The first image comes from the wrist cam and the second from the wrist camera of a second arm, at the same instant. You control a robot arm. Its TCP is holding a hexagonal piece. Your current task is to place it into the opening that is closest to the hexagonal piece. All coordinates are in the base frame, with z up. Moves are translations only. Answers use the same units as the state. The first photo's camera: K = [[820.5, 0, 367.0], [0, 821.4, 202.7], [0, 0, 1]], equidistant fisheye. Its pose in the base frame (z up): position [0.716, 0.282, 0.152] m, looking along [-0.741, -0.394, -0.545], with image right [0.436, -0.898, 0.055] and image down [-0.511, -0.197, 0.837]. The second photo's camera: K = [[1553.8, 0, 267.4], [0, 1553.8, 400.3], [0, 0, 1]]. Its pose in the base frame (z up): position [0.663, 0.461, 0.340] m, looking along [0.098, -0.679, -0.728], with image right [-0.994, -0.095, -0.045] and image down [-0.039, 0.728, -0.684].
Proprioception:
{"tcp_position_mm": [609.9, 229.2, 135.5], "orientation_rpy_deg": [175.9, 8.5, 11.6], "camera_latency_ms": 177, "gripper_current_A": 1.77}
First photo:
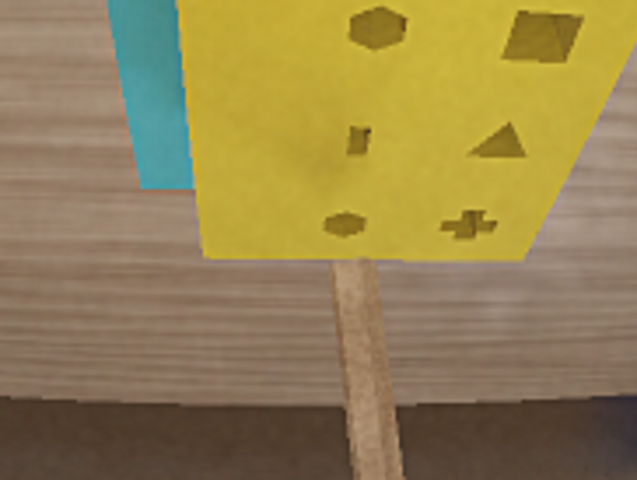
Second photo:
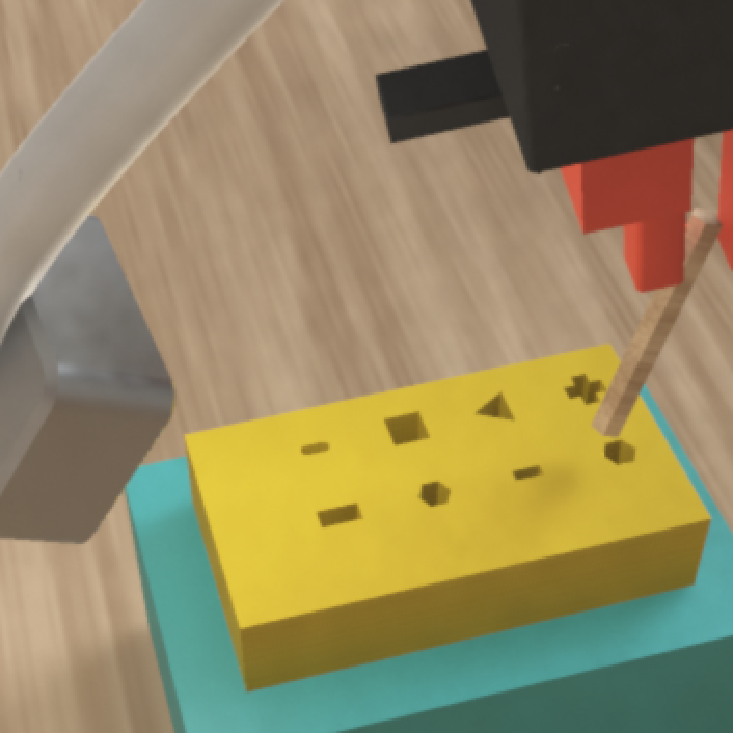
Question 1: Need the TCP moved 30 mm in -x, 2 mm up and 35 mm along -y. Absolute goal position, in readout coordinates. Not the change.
[579.9, 194.2, 137.5]
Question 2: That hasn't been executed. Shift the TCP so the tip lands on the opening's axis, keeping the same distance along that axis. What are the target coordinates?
[606.0, 228.1, 135.5]
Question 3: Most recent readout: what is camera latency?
177 ms
